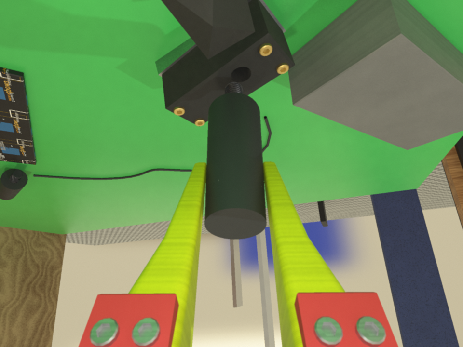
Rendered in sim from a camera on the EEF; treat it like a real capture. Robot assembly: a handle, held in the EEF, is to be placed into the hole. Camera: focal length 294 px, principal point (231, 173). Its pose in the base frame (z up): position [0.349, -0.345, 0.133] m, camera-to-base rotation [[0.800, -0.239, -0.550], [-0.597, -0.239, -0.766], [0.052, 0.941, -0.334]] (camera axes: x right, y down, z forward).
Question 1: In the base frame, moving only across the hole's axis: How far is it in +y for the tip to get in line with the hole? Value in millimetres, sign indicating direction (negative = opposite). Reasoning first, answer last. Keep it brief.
Move right ≈ 5.5 mm, along [0.88, -0.45, -0.14]
Move away from the camera ≈ -3.9 mm, along [-0.44, -0.89, 0.07]
y: 5.5 × -0.45 + -3.9 × -0.89 = 1.0 mm
Final answer: 1.0
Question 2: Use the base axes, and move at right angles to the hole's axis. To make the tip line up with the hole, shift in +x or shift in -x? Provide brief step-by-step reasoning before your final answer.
Move right ≈ 5.5 mm, along [0.88, -0.45, -0.14]
Move away from the camera ≈ -3.9 mm, along [-0.44, -0.89, 0.07]
x: 5.5 × 0.88 + -3.9 × -0.44 = 6.6 mm
Final answer: +x
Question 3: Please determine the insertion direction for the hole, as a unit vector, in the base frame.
[-0.16, 0.00, -0.99]
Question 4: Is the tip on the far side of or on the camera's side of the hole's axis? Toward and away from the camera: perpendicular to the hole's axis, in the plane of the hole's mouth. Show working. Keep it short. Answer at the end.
Tip at (233, 89), hole at (241, 74)
Gap along the axis ≈ 4.8 mm
Pushed straight in, it lands at (232, 82)
Its miss has a component of 5.1 px away from the camera
Scale that way ≈ 1.3 px/mm
Offset = 5.1 / 1.3 = 3.9 mm
Final answer: far side
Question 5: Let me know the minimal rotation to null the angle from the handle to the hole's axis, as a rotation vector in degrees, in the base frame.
[17, -1, -3]
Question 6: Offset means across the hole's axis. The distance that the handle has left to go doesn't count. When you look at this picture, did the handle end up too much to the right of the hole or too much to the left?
left
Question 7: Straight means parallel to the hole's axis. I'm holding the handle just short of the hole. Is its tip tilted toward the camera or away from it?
Away from the camera.
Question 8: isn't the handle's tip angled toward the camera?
no
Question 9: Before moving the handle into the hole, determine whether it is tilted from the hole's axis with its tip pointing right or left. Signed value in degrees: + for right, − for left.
7
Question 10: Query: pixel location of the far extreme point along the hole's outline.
(242, 81)
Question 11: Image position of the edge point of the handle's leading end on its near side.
(232, 81)
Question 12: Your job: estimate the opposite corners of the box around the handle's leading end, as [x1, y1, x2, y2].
[224, 81, 242, 96]
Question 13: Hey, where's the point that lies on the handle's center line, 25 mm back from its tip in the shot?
(234, 119)
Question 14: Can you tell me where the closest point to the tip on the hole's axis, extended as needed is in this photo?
(242, 81)
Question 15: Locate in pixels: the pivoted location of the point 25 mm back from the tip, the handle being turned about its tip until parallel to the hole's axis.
(243, 127)
